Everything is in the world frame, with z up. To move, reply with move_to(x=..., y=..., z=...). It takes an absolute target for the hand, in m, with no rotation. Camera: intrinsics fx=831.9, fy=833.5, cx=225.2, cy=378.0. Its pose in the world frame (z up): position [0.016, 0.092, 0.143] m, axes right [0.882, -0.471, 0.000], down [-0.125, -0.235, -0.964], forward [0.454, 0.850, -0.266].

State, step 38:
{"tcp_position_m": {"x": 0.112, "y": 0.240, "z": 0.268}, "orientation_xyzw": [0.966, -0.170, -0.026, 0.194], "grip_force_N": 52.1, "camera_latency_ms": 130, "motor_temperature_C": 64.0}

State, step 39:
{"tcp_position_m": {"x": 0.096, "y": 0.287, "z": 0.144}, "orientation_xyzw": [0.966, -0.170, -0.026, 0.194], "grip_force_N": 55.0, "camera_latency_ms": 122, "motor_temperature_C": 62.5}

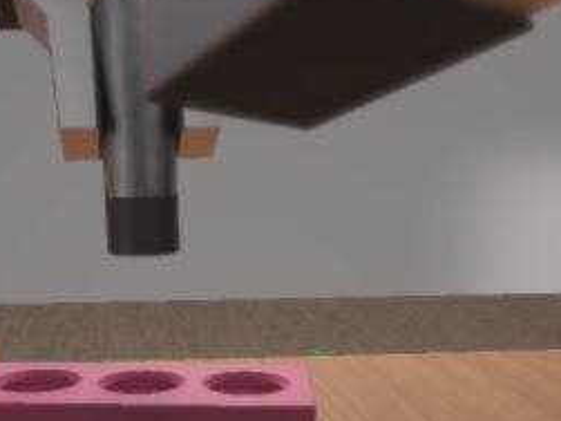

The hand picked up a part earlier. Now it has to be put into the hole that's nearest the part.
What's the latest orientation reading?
[0.966, -0.170, -0.026, 0.194]

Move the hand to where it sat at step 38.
move_to(x=0.112, y=0.240, z=0.268)
